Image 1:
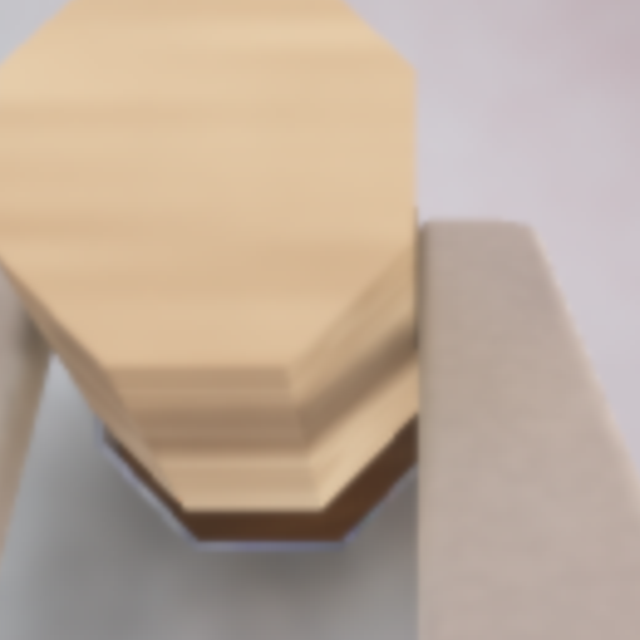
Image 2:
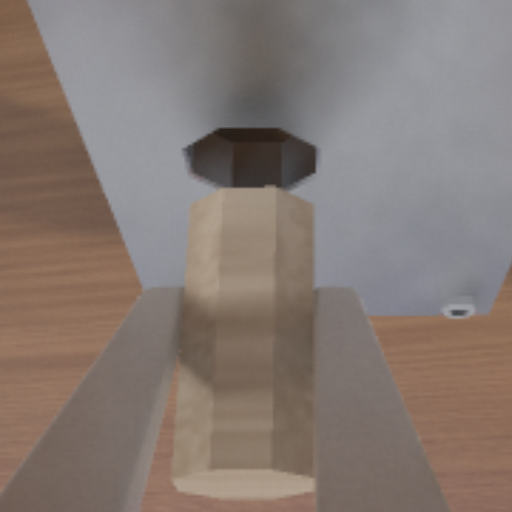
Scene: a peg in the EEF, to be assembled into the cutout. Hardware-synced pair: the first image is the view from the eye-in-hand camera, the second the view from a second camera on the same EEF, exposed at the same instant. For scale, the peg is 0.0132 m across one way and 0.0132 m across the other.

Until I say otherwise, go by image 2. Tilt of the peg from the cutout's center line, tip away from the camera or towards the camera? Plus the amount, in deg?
0°
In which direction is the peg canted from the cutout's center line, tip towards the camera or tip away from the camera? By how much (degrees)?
0°
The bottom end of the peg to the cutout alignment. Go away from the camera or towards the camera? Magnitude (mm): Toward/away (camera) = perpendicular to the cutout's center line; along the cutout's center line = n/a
0.3 mm away
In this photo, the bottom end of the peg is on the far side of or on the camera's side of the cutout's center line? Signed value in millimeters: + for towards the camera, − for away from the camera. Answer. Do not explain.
+0.3
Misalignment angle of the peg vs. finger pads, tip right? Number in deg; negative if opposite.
0
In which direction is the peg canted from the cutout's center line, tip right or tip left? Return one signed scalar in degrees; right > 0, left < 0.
0
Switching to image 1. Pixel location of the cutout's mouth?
[272, 369]
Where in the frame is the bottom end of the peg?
[256, 343]
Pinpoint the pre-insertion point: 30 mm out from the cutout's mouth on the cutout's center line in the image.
[224, 188]
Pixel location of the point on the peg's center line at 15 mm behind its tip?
[231, 255]
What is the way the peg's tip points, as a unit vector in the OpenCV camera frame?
[0.01, 0.39, 0.92]
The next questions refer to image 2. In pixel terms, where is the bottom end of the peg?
[253, 215]
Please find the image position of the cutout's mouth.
[252, 163]
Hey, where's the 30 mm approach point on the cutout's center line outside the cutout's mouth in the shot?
[243, 430]
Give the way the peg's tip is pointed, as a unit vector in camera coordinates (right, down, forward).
[-0.01, -0.86, 0.52]
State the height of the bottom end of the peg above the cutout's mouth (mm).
6.8
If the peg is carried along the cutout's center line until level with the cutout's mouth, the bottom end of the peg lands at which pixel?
[255, 161]
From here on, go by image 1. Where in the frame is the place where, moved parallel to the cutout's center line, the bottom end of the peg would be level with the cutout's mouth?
[265, 376]
